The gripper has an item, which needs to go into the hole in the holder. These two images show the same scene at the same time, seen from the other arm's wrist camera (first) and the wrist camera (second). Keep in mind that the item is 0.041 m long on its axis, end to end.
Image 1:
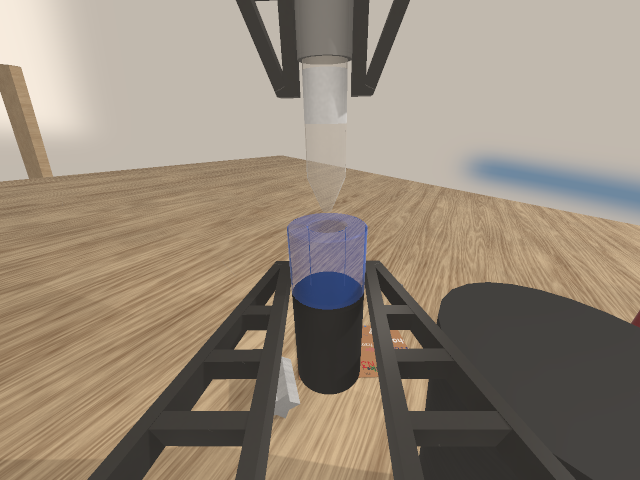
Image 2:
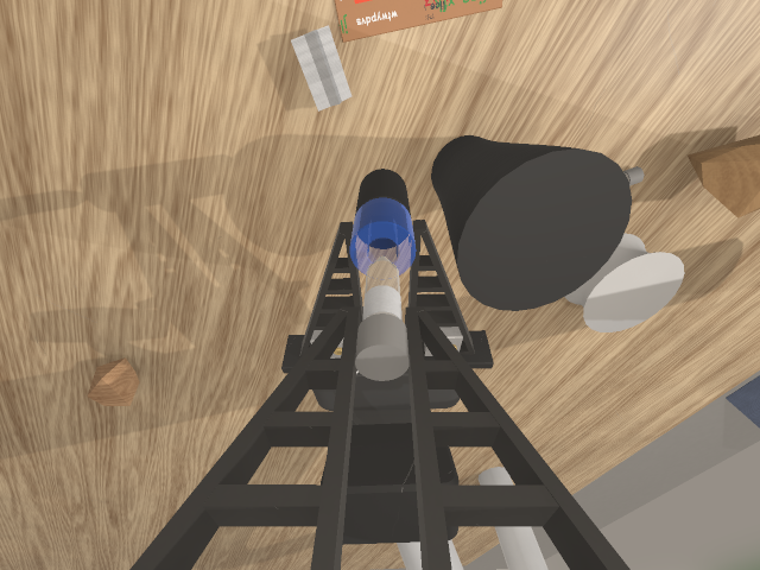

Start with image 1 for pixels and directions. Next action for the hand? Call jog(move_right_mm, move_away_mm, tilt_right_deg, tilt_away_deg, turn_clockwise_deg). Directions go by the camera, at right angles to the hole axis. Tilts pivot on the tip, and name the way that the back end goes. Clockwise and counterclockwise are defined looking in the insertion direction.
jog(0.0, 0.0, 0, 0, 0)

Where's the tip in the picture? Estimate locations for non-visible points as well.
(326, 210)

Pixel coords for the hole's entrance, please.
(327, 225)

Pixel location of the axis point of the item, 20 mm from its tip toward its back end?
(325, 123)

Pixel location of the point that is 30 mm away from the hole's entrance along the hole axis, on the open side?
(325, 92)

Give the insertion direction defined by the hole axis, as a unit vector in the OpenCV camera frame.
[0.02, 0.90, 0.43]

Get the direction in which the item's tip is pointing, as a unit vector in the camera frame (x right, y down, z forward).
[0.02, 0.90, 0.43]

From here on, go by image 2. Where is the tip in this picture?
(382, 259)

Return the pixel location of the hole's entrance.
(382, 252)

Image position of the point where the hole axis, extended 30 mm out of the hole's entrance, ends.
(382, 315)

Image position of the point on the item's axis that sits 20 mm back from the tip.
(382, 300)

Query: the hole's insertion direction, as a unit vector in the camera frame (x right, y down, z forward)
[0.00, -0.61, 0.79]

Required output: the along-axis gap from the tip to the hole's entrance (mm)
4

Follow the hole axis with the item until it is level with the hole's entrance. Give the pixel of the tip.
(382, 252)

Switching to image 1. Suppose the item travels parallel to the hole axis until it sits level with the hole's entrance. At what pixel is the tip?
(327, 225)
